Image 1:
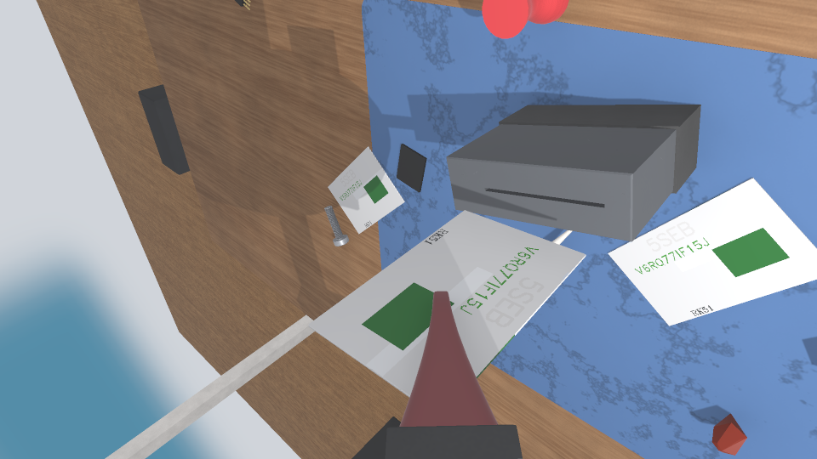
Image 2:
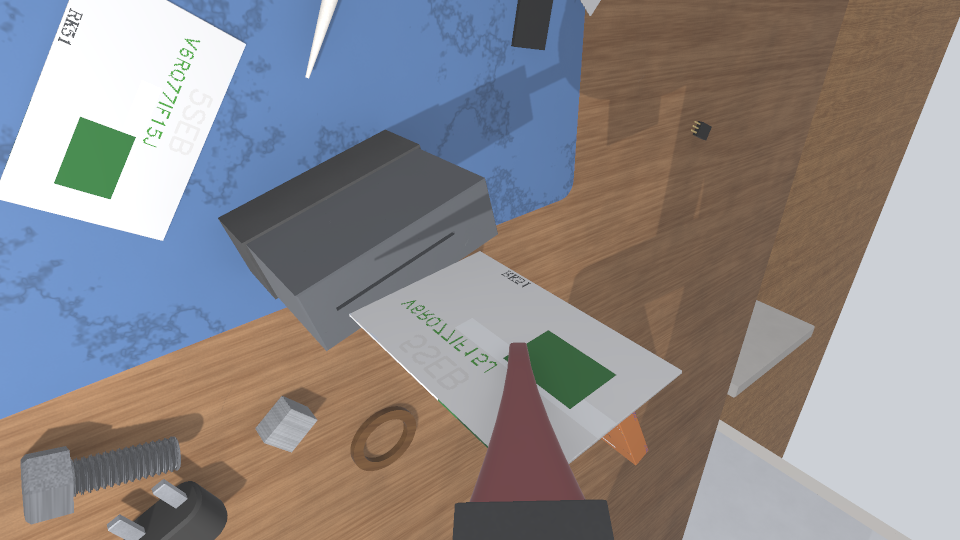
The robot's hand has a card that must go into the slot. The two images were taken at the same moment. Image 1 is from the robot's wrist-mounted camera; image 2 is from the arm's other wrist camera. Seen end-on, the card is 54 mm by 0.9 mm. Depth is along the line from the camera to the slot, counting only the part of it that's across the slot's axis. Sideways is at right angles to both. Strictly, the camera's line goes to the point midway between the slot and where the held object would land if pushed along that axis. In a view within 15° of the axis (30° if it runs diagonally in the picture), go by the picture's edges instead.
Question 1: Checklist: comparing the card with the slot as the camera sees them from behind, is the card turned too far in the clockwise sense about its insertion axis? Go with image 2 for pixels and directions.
Yes
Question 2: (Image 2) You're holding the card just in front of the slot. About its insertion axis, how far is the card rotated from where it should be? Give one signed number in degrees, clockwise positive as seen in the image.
+10°
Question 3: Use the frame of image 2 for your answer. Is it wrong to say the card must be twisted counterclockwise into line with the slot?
No
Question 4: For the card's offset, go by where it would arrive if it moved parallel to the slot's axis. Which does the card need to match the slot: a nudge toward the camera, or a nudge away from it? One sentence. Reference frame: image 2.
It needs a nudge away from the camera.
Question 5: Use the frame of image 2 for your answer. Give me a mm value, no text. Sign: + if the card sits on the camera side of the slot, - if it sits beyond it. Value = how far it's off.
6.1
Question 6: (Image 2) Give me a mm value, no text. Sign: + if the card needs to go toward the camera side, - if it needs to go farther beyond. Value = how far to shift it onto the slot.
-6.1
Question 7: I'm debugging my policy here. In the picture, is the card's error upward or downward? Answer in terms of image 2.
Upward
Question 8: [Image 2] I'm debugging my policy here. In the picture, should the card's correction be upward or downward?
Downward
